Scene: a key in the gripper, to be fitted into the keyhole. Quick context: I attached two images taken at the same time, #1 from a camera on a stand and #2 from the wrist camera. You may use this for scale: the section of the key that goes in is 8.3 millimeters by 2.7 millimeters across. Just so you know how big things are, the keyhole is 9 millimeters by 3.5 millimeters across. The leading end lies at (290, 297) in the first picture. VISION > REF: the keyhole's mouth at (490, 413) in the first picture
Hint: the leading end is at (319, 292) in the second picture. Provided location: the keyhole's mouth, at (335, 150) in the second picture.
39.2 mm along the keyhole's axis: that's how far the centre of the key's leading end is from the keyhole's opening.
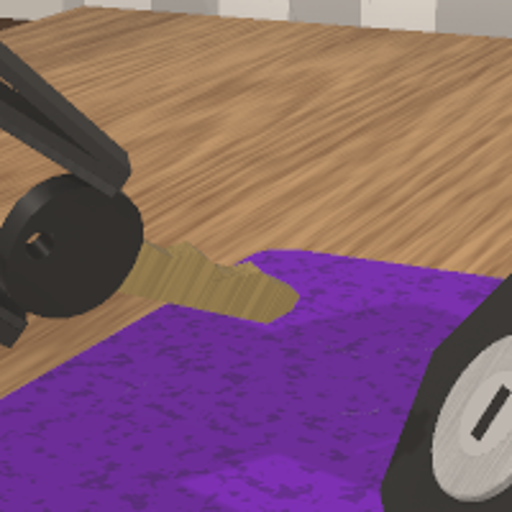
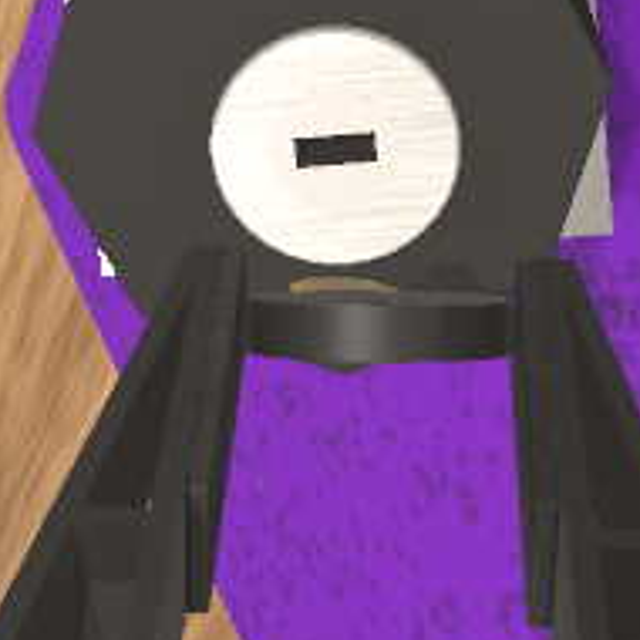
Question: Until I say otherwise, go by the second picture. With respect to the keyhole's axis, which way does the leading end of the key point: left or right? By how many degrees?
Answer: Left, 6 deg
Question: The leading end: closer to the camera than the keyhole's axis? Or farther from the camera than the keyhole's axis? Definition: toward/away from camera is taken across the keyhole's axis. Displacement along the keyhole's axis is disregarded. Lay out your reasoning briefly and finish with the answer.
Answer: The second picture: leading end at (319, 292), keyhole at (335, 150)
The first picture: leading end at (290, 297), keyhole at (490, 413)
Let g be the gap along the axis, d the offset away from the second picture's camera, and s the offset to the right in the second picture
s ≈ -0.5 mm
In the second picture it looks 13.0 mm out along the axis: 0.36 g + 0.93 d = 13.0
In the first picture it looks 32.4 mm out along the axis: 0.85 g + 0.51 d + 0.14 s = 32.4
Solving: g = 38.8 mm, d = -1.1 mm
Answer: Closer
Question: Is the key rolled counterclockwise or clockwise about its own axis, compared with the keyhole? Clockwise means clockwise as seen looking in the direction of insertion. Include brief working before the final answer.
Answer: Across its leading end, its midline runs from (319, 308) to (319, 277)
Matched to the keyhole, that would run from (321, 308) to (318, 277)
So it's rolled about 7° clockwise
Answer: Clockwise
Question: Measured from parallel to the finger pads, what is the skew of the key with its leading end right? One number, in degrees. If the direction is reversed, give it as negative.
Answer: -8
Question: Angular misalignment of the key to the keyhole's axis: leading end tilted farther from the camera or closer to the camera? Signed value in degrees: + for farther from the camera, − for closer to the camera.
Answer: 23
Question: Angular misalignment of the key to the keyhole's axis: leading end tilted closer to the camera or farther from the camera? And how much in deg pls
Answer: Farther, 23 deg
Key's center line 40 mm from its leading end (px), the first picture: (69, 246)
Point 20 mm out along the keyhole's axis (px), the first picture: (390, 355)
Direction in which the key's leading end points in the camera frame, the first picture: [0.70, 0.15, 0.70]
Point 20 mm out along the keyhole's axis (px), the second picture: (330, 222)
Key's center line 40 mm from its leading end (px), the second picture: (377, 324)
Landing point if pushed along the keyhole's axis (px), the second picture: (332, 138)
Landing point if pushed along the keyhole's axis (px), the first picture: (495, 415)
